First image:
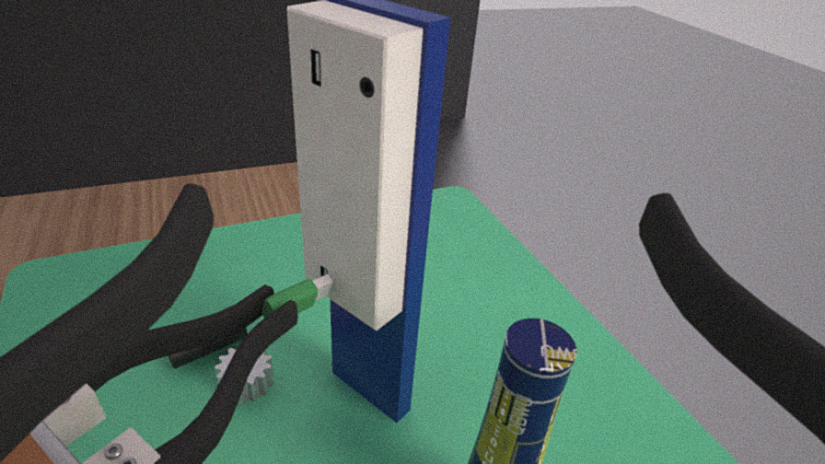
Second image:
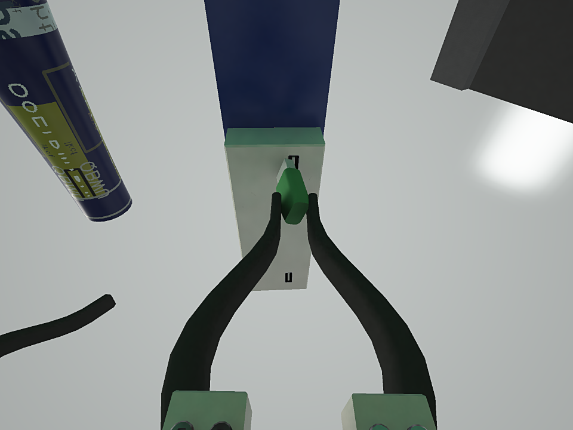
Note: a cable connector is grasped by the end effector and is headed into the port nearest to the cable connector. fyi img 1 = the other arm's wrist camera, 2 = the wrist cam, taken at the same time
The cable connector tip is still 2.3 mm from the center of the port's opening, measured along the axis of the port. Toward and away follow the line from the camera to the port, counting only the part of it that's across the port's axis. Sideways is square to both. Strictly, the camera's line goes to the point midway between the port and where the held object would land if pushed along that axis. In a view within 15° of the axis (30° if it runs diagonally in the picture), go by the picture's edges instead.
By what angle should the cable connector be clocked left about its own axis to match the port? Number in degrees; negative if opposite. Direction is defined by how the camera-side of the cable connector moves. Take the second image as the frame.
20
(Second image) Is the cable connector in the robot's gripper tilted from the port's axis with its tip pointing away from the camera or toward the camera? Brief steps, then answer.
Tip at [284, 168]
30 mm back along its center line: [295, 209]
If it were straight, that would be at [287, 207]
The difference has a component of 3.3 px away from the camera
At about 1.66 px/mm, that's 3.3 / 1.66 = 2.0 mm
Its rear end leans asin(2.0 / 30) = 4° that way, so its tip points toward the camera
Answer: toward
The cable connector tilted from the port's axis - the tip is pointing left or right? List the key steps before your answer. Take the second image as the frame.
Tip at [284, 168]
30 mm back along its center line: [295, 209]
If it were straight, that would be at [287, 207]
The difference has a component of 7.7 px right
At about 2.24 px/mm, that's 7.7 / 2.24 = 3.4 mm
Its rear end leans asin(3.4 / 30) = 7° that way, so its tip points left
Answer: left
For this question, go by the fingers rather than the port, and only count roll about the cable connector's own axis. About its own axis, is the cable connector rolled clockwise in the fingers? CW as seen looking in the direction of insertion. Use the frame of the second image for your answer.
yes
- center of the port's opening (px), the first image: [324, 277]
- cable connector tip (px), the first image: [327, 284]
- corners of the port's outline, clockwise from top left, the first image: [320, 264], [327, 269], [328, 290], [321, 285]
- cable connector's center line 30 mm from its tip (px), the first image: [273, 309]
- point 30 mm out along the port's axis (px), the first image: [275, 308]
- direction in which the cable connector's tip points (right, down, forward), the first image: [0.72, -0.31, 0.62]
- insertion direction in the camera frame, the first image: [0.64, -0.41, 0.65]
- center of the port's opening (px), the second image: [293, 166]
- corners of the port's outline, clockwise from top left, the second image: [288, 155], [299, 155], [297, 176], [288, 177]
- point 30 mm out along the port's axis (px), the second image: [298, 203]
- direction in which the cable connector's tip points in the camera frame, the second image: [-0.17, -0.72, 0.67]
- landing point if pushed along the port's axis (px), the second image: [284, 166]
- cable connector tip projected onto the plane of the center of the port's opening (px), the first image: [331, 282]
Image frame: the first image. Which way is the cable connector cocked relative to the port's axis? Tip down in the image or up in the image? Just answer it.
down
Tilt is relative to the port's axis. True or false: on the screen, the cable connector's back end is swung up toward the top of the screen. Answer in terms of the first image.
True
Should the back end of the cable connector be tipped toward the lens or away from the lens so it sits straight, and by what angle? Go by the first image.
Toward the lens, 2°
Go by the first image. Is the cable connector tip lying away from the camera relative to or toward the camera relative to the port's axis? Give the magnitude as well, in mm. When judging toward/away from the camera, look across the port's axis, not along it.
toward, 3.1 mm
